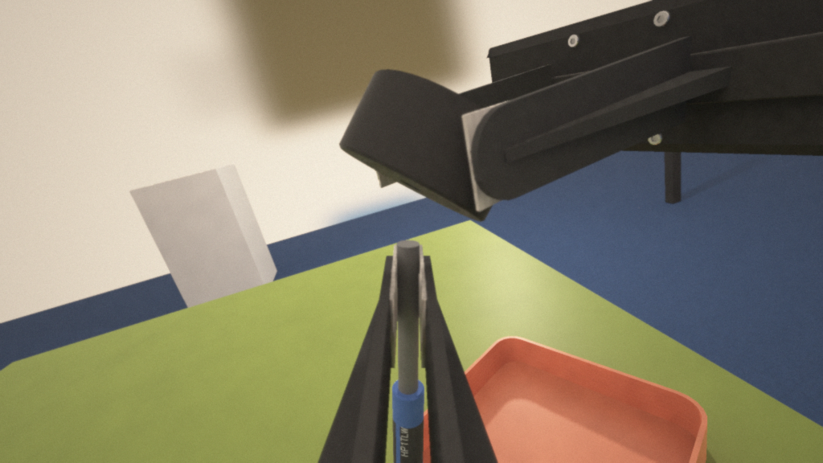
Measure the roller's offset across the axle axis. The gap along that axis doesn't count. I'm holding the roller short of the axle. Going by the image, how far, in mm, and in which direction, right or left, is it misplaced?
0.9 mm, right
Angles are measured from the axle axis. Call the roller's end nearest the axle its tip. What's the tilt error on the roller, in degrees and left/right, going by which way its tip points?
27° left
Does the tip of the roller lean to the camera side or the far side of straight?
It leans to the camera side, by 13°.
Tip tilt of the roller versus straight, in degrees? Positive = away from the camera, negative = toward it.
-13°
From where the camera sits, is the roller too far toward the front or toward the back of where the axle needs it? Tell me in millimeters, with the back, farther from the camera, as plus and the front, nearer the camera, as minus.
-1.6 mm
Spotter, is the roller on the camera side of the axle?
Yes
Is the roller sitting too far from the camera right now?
No
